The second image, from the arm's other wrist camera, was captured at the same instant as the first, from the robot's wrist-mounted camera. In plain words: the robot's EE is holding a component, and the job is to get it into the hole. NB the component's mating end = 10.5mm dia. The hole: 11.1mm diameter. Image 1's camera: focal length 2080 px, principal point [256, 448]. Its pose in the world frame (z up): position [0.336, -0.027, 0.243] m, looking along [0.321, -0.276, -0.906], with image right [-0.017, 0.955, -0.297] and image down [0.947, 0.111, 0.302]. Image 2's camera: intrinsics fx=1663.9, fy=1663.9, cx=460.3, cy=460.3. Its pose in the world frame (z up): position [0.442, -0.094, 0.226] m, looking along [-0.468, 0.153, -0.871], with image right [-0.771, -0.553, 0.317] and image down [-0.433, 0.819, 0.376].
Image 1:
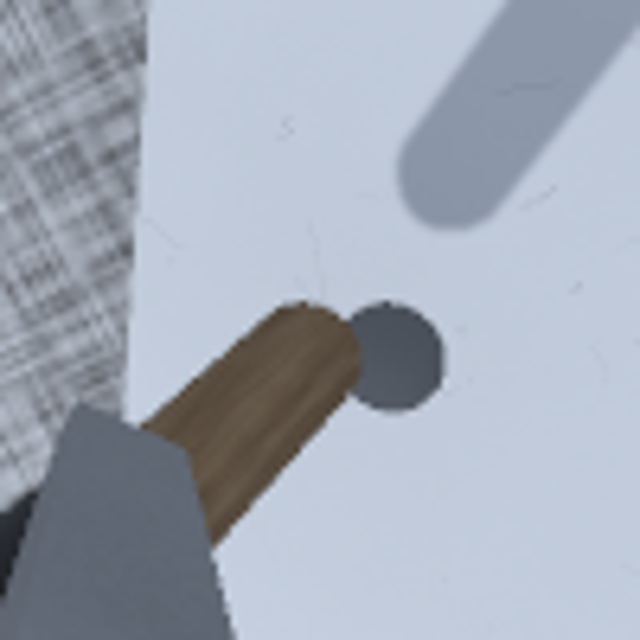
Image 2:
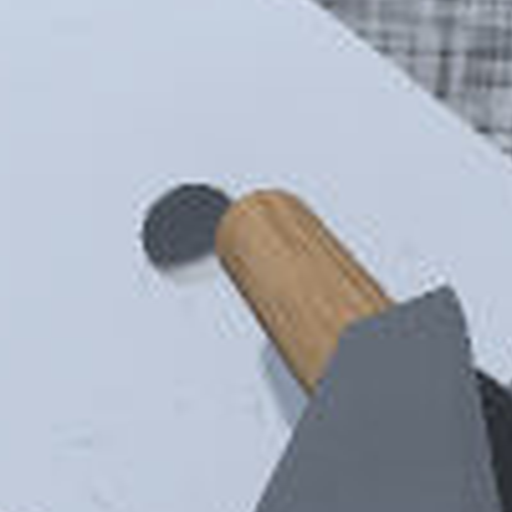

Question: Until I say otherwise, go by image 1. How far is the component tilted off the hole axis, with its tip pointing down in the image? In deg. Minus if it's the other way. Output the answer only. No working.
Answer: 0
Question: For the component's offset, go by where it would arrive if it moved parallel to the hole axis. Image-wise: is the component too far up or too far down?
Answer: Too far up
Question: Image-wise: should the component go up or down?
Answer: Down
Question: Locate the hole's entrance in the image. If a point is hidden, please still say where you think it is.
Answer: [389, 357]
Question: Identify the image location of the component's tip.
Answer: [307, 356]
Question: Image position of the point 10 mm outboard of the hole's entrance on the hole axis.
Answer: [363, 386]
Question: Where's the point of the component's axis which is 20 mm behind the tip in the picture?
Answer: [243, 420]
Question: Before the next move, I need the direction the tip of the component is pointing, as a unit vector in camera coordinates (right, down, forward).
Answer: [0.29, -0.30, 0.91]
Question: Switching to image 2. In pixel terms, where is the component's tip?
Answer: [266, 239]
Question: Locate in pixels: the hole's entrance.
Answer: [194, 234]
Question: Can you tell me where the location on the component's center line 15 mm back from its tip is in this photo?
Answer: [300, 283]
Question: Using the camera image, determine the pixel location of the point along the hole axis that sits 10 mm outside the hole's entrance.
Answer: [212, 260]
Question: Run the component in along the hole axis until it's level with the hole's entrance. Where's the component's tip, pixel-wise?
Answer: [242, 210]
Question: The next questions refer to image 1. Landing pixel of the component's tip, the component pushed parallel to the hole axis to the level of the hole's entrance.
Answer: [342, 323]
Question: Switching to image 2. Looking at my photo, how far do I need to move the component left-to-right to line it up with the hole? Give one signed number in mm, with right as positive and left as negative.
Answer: -5 mm
